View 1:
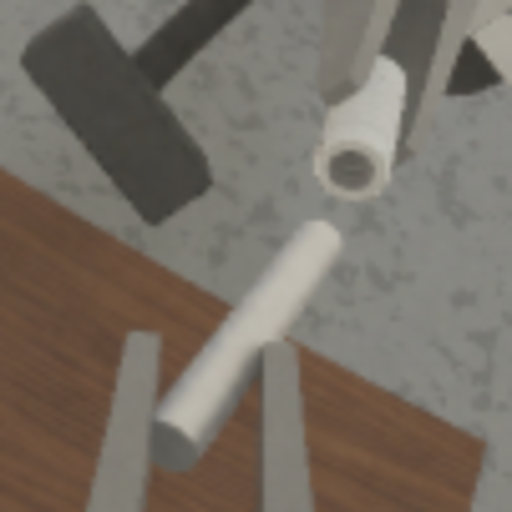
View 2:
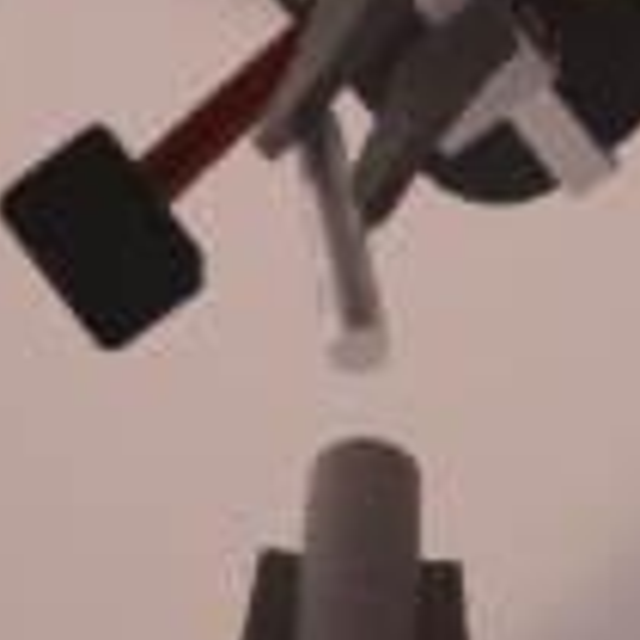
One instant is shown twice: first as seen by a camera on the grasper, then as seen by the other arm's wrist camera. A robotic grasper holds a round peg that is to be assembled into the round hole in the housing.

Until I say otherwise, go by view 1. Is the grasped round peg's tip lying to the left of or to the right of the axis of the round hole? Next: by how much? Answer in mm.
left, 2.0 mm

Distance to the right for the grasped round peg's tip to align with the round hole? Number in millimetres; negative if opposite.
2.0

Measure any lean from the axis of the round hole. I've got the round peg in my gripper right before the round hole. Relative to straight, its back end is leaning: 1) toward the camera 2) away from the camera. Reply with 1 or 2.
1

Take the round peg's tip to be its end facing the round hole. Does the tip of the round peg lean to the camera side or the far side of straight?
It leans to the far side, by 3°.

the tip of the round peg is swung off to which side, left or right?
right

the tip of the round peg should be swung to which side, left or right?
left
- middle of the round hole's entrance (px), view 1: [351, 170]
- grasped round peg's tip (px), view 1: [317, 242]
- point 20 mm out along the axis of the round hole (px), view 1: [331, 249]
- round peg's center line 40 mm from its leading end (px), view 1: [186, 420]
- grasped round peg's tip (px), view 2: [360, 351]
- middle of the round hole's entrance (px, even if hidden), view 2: [365, 477]
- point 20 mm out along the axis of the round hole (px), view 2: [372, 356]
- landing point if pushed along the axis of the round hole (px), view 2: [352, 466]
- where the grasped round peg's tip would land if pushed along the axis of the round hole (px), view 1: [337, 168]
